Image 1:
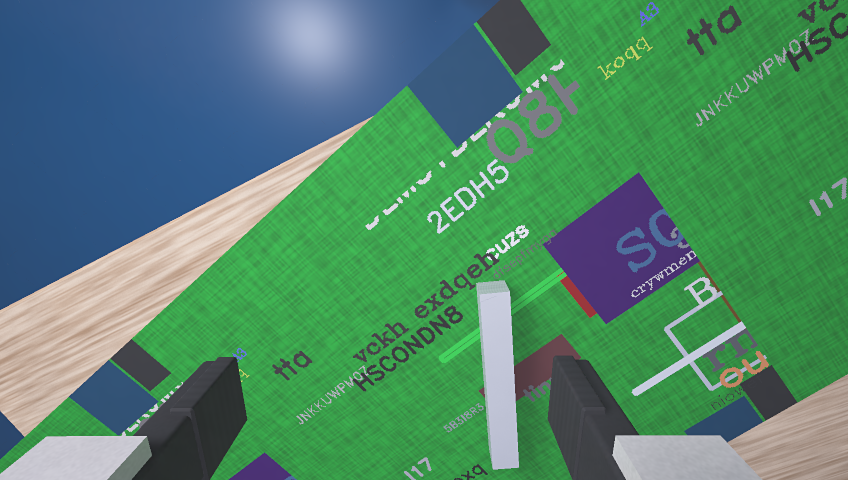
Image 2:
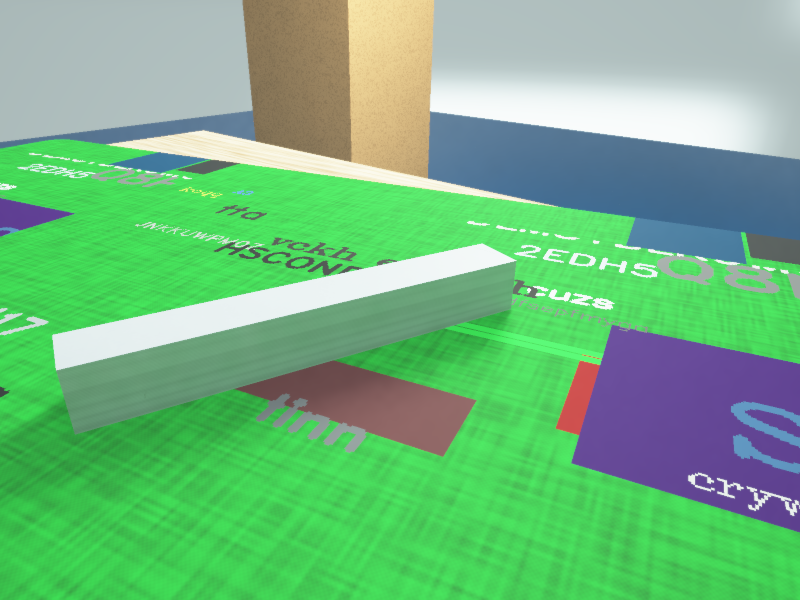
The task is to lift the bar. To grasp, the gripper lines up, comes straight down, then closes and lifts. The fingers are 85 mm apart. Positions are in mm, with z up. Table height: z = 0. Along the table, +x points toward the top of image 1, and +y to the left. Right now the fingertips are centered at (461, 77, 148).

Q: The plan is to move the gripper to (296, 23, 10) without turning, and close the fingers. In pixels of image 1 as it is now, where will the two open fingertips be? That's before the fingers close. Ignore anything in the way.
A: (431, 457) and (546, 457)

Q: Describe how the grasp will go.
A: It's held firmly, and lifts cleanly.

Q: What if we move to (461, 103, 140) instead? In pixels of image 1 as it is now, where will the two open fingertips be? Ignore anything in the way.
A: (170, 371) and (454, 370)

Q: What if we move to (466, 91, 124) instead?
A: (231, 331) and (486, 329)
